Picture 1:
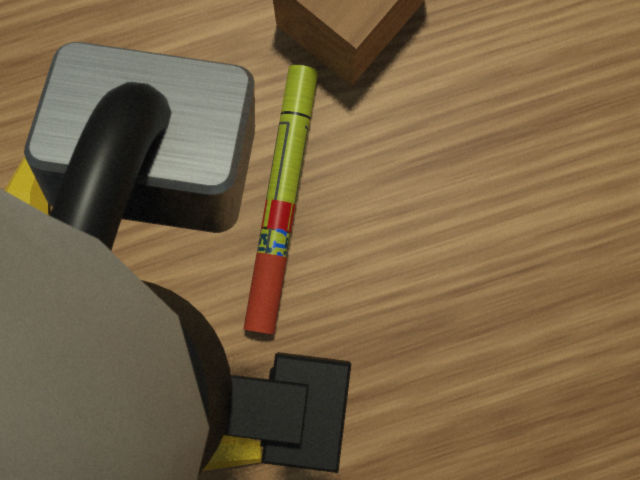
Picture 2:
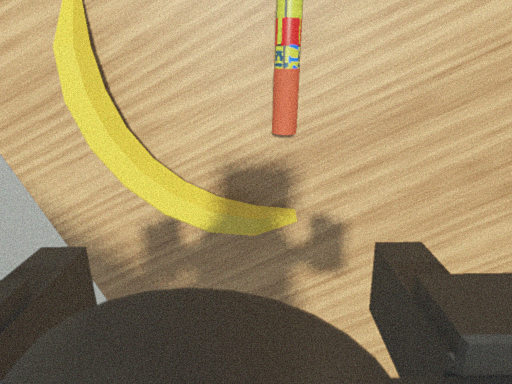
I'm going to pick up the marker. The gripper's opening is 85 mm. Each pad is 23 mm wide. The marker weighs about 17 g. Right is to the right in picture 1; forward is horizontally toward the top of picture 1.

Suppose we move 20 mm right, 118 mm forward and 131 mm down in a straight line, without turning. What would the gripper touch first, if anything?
Nothing
